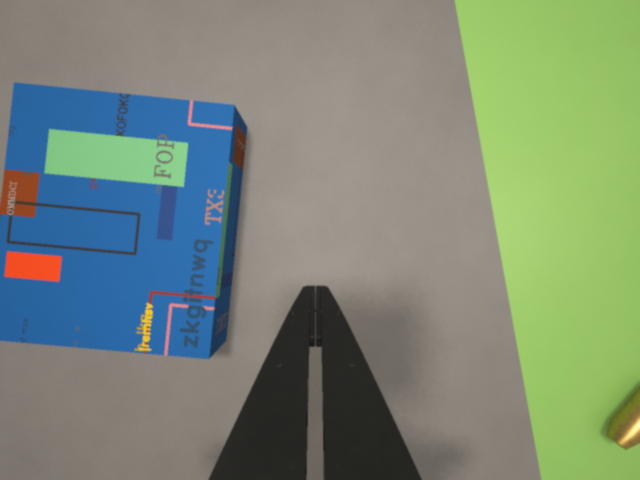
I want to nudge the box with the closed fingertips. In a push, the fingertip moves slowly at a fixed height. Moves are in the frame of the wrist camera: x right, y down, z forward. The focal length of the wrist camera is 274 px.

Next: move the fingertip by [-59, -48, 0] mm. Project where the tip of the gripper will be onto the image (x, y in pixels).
[176, 176]

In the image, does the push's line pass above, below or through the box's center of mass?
Above it

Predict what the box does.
It slides, and turns counterclockwise by about 15° (seen from above).
